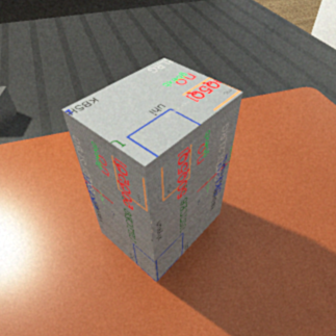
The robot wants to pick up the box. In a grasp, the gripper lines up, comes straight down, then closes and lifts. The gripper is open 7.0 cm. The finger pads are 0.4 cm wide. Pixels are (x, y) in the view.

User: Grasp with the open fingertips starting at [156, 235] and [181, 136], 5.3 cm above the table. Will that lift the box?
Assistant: No.
